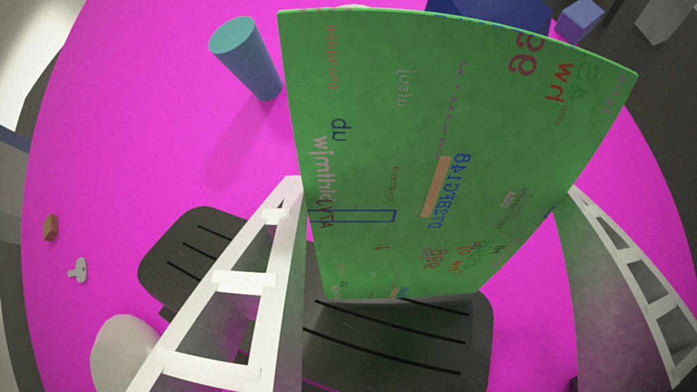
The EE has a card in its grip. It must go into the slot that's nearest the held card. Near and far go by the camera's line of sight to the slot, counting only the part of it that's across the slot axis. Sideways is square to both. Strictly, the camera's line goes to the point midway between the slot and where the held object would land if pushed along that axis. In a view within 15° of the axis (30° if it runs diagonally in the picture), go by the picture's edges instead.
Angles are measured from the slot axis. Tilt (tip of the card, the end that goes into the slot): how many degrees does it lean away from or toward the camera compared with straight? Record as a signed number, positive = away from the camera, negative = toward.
10°

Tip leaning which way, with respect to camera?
Away from the camera.

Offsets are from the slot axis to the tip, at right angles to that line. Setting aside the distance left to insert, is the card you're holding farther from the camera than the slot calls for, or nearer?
Nearer

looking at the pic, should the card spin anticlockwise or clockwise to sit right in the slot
clockwise
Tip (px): (404,296)
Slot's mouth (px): (398,297)
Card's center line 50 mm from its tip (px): (447,211)
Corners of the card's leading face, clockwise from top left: (330,296), (472,290), (472,292), (330,299)
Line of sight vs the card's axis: 21 degrees
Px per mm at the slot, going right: 2.8
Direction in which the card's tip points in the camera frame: [0.00, 0.63, 0.78]
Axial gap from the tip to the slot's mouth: 3.5 mm
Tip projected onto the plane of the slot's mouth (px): (402,301)
